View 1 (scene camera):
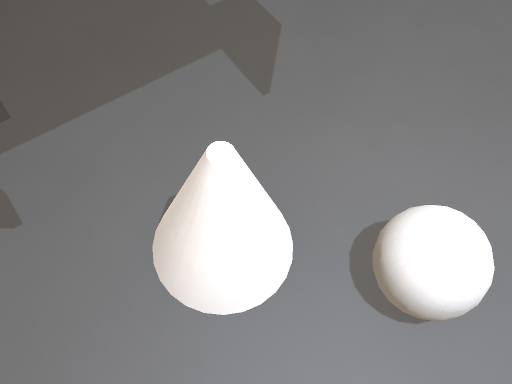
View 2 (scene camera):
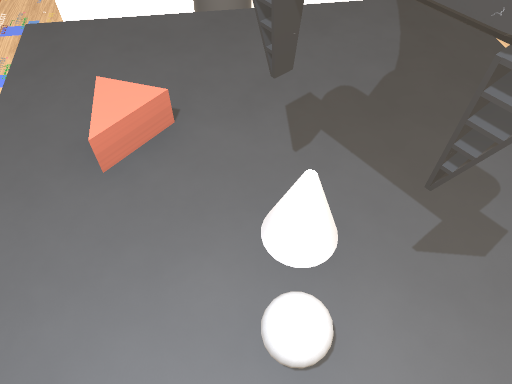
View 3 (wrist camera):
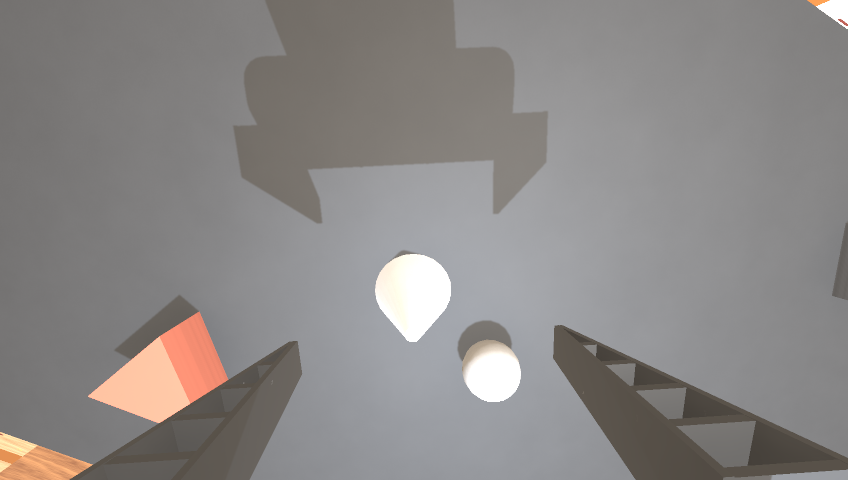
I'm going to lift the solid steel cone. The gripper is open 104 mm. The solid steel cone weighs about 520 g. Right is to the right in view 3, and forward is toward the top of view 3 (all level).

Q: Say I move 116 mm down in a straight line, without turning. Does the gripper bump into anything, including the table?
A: Yes.
